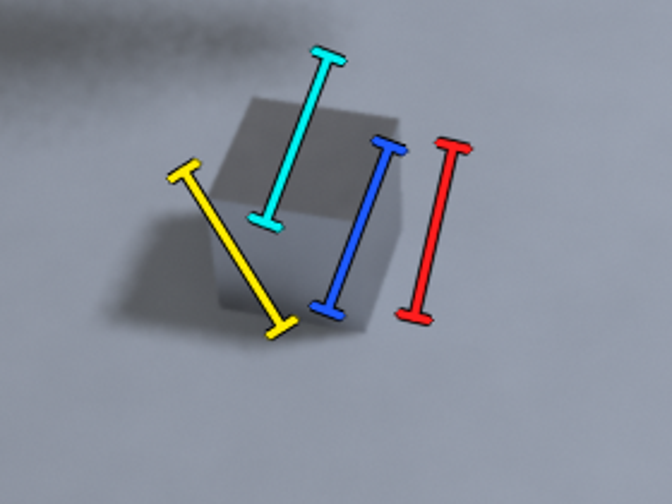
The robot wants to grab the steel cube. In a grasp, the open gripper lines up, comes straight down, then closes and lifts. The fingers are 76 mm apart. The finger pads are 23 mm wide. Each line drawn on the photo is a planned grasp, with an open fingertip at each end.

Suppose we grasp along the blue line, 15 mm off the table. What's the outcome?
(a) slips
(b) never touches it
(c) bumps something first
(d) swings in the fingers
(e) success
e
